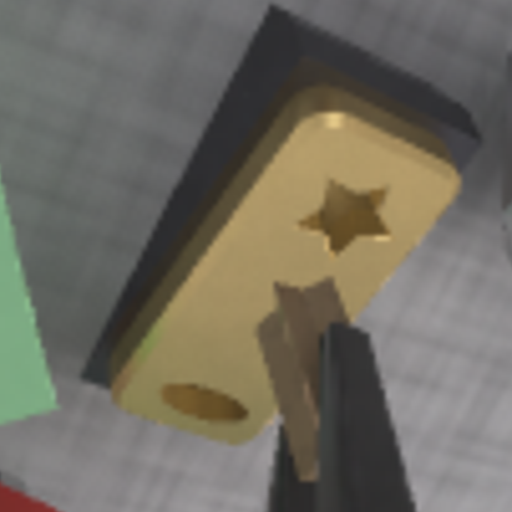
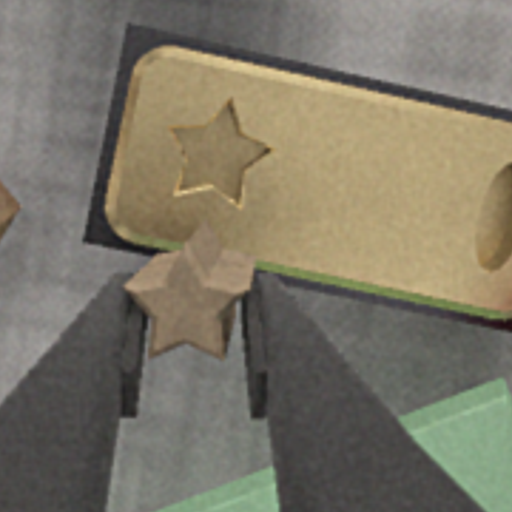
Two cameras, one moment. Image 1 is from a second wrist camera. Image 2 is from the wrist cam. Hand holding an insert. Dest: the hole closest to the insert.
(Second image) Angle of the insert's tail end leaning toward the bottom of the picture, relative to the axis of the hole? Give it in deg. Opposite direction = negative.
-1
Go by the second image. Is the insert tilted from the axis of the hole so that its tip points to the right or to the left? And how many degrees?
Right, 7°
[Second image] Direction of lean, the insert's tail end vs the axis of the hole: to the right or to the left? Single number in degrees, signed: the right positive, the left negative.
-7
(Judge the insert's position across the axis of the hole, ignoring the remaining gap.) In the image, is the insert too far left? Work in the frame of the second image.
Yes
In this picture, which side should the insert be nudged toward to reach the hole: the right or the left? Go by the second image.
It should be nudged toward the right.
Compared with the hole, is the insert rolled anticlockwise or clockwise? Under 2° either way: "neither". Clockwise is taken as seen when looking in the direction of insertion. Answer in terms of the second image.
Anticlockwise
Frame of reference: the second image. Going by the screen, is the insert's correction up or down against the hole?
The correction is up on the screen.
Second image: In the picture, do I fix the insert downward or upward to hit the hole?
Fix it upward in the picture.
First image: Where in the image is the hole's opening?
(348,218)
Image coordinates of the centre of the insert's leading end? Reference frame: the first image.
(300,308)
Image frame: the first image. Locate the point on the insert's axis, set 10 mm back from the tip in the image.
(315,351)
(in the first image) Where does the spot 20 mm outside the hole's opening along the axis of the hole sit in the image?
(371,299)
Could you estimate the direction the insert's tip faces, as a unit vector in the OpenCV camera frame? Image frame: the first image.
[-0.22, -0.54, 0.82]
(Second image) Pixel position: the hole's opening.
(218,155)
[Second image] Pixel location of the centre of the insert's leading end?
(206,271)
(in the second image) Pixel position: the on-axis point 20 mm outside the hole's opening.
(227,160)
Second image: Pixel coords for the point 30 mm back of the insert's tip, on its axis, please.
(187,304)
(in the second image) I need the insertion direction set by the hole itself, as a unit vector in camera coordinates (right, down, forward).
[-0.04, -0.15, 0.99]
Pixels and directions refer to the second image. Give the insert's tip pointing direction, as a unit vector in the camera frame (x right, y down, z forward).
[0.07, -0.14, 0.99]
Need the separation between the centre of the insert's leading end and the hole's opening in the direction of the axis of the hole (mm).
29 mm
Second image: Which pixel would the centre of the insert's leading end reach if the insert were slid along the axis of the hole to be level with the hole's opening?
(197,246)
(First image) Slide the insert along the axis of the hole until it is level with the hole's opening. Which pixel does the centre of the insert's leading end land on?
(272,185)
